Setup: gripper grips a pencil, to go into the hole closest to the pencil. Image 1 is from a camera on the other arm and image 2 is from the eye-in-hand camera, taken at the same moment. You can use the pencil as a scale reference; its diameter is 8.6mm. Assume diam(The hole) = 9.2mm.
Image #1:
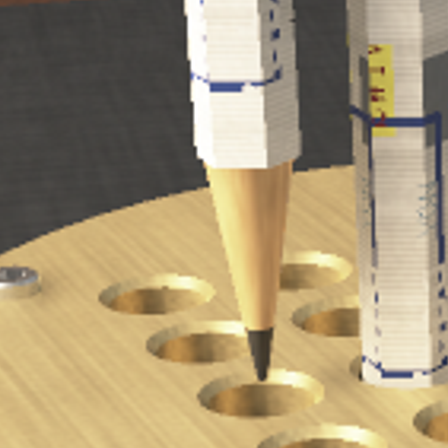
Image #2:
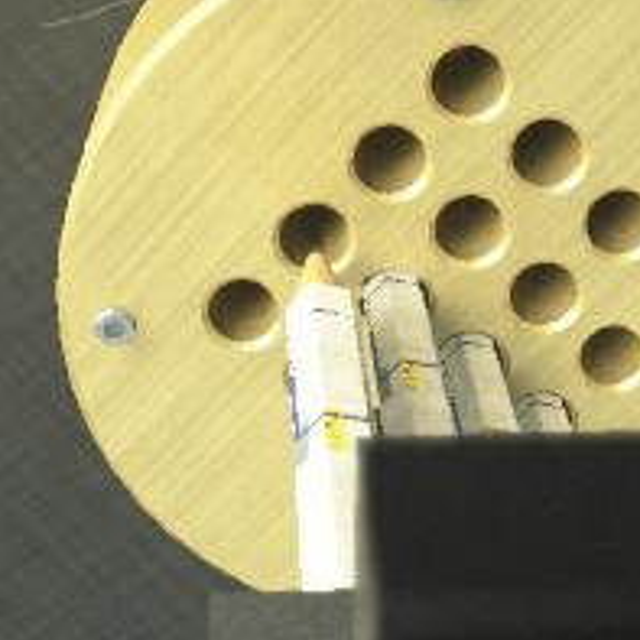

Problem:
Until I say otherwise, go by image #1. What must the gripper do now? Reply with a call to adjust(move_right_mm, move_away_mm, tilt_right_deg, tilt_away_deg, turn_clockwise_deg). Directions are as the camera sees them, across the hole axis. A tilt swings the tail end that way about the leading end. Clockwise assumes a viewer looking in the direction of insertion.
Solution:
adjust(-0.2, 0.1, 0, 0, 0)
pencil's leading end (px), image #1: (262, 379)
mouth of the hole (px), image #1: (260, 393)
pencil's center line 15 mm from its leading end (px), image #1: (251, 207)
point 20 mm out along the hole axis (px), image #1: (246, 163)
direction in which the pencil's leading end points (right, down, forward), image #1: [0.03, 0.87, 0.49]
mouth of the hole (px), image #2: (314, 239)
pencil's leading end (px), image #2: (315, 246)
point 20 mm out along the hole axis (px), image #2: (321, 310)
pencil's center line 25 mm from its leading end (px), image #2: (325, 338)
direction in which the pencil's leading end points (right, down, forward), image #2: [-0.01, -0.59, 0.81]
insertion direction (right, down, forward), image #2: [0.00, -0.59, 0.81]
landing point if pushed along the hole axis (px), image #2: (314, 241)
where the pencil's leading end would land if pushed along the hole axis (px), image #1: (263, 393)
